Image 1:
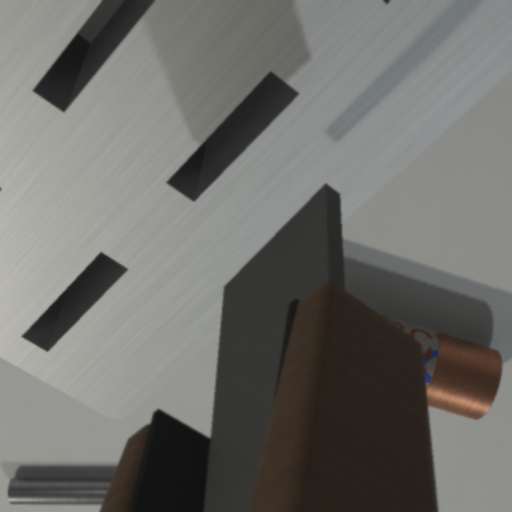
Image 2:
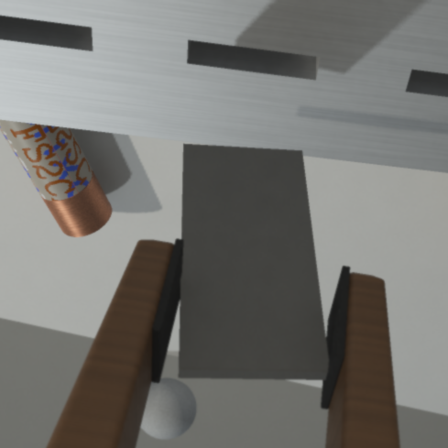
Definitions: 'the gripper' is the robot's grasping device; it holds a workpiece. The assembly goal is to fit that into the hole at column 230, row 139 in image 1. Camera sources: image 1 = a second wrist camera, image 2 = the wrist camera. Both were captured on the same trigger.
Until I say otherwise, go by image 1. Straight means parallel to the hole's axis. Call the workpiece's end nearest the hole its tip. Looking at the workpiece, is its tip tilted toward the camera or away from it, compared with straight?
away

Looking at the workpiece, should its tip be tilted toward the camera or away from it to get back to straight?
toward

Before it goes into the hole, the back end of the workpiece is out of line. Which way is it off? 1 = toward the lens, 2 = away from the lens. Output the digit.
1

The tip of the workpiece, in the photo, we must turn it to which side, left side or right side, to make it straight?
right

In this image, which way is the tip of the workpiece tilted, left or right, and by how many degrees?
Left, 3 degrees

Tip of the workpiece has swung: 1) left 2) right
1

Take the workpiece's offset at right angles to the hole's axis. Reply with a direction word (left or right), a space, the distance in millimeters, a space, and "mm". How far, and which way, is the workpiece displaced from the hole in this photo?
right 7.2 mm

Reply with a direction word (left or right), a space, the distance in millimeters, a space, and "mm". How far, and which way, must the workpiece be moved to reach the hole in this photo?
left 7.2 mm

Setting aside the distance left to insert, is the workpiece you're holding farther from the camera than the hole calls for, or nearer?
Farther

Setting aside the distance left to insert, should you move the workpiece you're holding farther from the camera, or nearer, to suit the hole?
Nearer
